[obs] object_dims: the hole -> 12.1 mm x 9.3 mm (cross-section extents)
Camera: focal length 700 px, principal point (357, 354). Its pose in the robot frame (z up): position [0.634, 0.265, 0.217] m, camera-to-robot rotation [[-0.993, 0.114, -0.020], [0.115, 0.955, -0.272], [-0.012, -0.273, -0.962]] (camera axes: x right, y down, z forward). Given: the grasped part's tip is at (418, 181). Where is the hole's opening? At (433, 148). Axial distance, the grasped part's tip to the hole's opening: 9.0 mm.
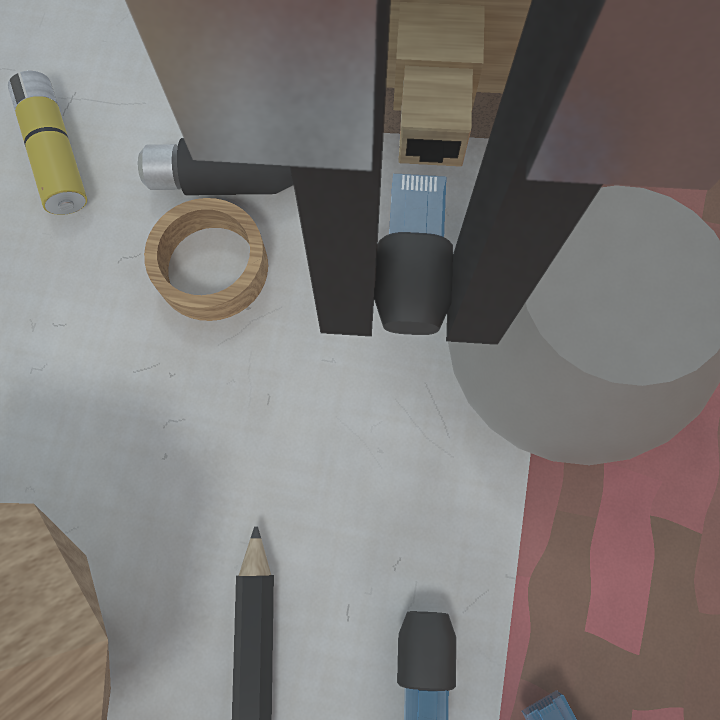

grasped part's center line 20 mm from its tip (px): (414, 265)
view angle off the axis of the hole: 57.6°
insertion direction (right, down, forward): [0.07, -0.96, 0.27]
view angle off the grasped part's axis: 60.3°
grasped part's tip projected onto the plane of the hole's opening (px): (420, 146)
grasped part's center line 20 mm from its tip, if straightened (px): (414, 265)
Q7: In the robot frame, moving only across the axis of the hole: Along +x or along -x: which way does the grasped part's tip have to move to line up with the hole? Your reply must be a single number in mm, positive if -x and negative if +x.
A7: 3
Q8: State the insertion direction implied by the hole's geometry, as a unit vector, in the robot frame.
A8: [-0.18, -0.98, 0.00]
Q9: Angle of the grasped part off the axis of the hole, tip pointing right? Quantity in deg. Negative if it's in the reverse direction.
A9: 0.0
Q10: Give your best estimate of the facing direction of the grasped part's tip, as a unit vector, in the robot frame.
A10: [-0.18, -0.98, 0.00]
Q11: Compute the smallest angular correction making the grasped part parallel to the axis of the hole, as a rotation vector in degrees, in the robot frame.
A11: [0, 0, 0]
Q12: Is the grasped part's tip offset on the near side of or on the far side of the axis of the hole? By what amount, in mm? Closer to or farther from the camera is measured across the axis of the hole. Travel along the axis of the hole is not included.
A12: 1 mm to the near side
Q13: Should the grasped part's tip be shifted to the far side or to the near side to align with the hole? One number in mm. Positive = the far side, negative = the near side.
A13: 1
